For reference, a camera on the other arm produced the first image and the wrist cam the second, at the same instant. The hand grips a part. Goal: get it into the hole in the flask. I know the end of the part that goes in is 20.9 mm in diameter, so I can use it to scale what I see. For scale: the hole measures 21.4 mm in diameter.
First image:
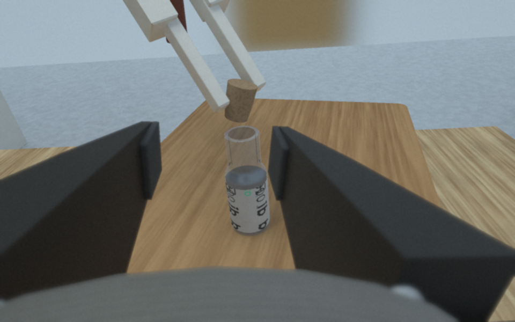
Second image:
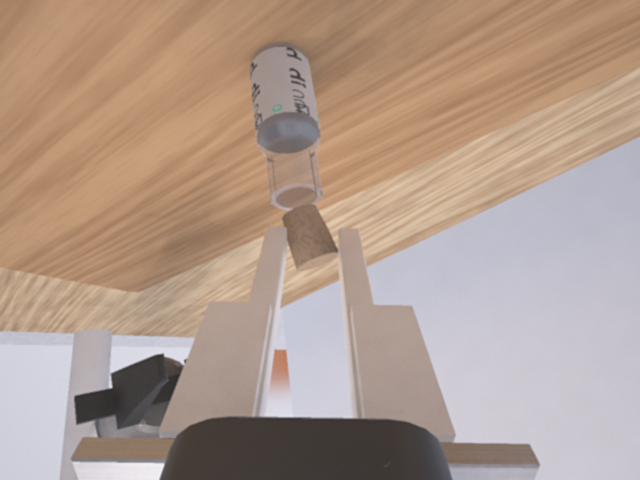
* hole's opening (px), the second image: (296,198)
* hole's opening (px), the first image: (241,133)
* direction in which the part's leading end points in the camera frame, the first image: [-0.21, 0.85, 0.49]
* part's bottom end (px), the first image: (236,117)
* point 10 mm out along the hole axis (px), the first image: (240,121)
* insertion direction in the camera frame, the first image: [0.06, 0.84, 0.53]
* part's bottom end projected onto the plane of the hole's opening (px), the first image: (237,130)
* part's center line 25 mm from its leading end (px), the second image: (317,258)
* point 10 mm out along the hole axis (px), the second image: (298,215)

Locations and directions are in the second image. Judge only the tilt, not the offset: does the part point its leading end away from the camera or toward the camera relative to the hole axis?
toward

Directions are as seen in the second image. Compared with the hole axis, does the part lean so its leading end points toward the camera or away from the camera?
toward

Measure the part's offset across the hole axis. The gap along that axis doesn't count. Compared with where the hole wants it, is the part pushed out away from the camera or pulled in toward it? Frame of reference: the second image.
Pulled in

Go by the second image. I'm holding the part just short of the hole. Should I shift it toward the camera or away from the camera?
I should shift it away from the camera.
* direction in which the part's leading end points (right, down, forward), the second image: [-0.36, -0.90, 0.24]
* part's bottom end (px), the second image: (299,212)
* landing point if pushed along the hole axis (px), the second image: (296,192)

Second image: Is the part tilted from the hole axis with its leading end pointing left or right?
left

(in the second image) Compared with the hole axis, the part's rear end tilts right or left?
right
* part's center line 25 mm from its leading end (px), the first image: (242,86)

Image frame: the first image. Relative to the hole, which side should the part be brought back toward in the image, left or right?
Right

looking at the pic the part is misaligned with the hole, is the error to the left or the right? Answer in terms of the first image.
to the left

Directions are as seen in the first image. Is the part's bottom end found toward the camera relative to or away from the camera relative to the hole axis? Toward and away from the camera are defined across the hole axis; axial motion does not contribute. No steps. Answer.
away
